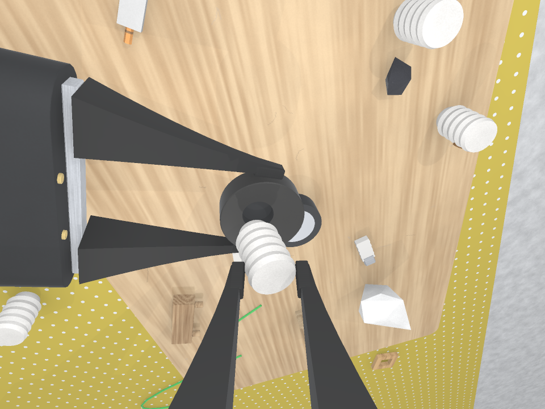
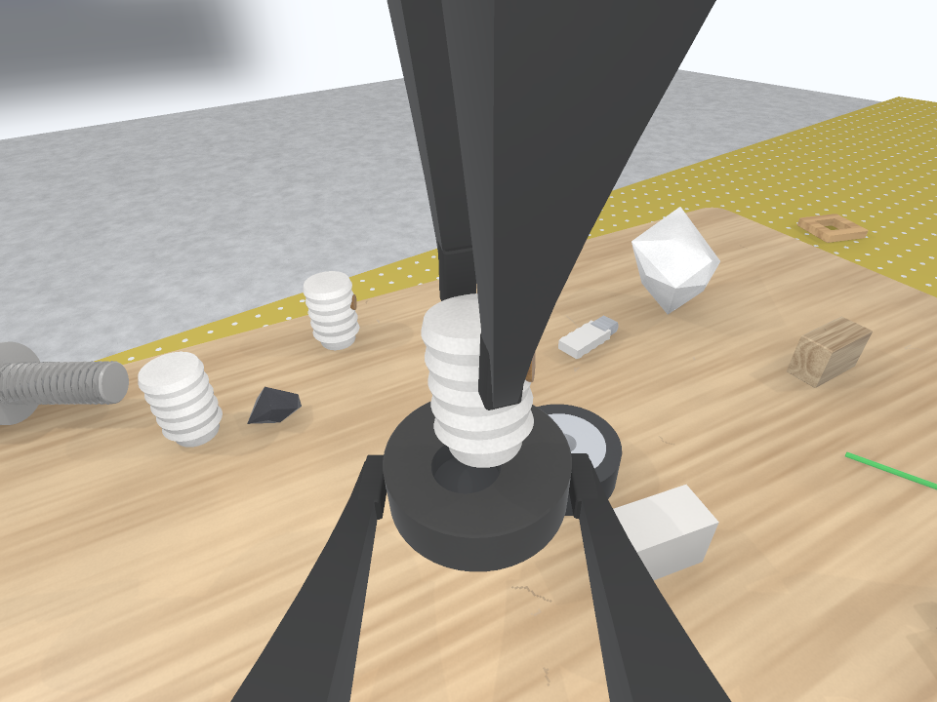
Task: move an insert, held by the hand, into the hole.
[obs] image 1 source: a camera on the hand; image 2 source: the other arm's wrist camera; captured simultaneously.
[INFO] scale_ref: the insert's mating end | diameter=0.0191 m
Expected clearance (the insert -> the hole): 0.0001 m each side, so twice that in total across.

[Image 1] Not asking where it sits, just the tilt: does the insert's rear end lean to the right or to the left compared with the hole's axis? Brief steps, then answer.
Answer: Tip at (254, 232)
30 mm back along its center line: (269, 267)
If it were straight, that would be at (260, 269)
The difference has a component of 9.4 px to the right
At about 1.96 px/mm, that's 9.4 / 1.96 = 4.8 mm
Its rear end leans asin(4.8 / 30) = 9° that way, so its tip points to the left
Answer: Right
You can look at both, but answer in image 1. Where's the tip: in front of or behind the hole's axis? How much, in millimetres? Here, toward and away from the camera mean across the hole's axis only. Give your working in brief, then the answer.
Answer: Image 1: tip at (254, 232), hole at (258, 214)
Image 2: tip at (485, 443), hole at (466, 464)
Let g be the gap along the axis, d the offset away from image 1's camera, and s the offset to the right in image 1
s ≈ -4.3 mm
In image 1 it looks 9.7 mm out along the axis: 0.6 g + 0.8 d + 0.02 s = 9.7
In image 2 it looks 5.3 mm across the axis (right is positive): 0.93 d - 0.36 s = 5.3
Solving: g = 10.9 mm, d = 4.0 mm
Answer: 4.0 mm behind
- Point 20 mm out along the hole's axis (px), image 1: (262, 235)
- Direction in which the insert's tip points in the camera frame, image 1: [-0.31, -0.53, 0.79]
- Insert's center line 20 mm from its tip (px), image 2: (480, 378)
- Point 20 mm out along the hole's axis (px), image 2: (463, 412)
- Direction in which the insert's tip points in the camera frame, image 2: [0.08, 0.87, 0.49]
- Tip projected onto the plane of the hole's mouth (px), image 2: (485, 471)
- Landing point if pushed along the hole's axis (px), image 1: (252, 221)
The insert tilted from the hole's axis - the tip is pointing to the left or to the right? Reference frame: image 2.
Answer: Right
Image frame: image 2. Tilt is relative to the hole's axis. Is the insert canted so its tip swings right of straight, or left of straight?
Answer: Right
